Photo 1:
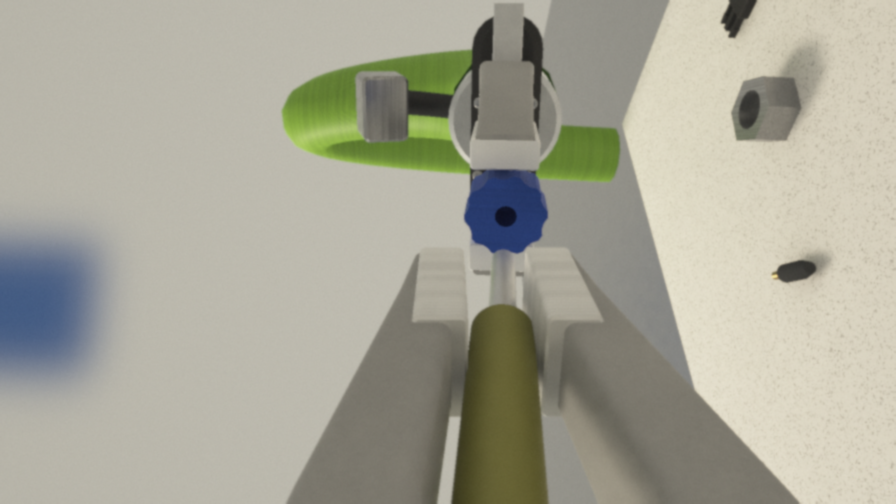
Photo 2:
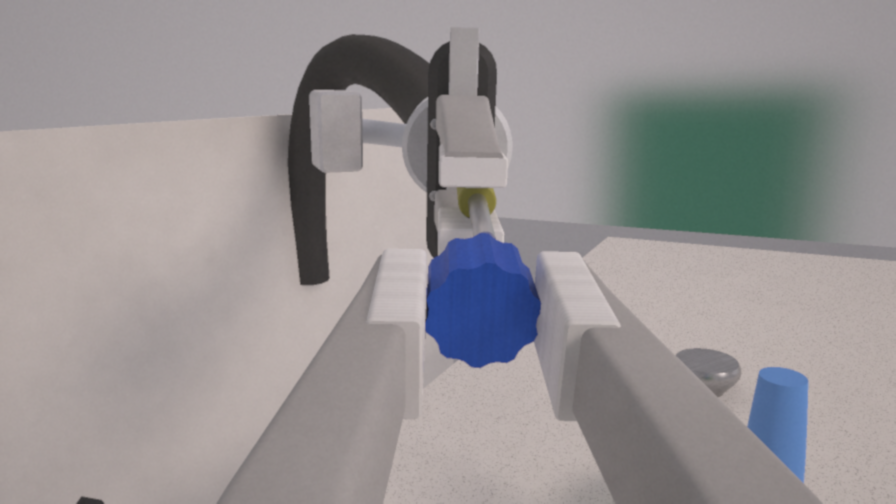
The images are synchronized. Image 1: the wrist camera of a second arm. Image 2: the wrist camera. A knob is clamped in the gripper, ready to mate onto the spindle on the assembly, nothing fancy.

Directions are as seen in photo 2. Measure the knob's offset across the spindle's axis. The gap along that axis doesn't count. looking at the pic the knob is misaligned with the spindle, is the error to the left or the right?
to the left

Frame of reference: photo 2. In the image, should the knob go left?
No

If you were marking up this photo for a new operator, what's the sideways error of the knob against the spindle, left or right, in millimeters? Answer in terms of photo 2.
Left, 3.5 mm
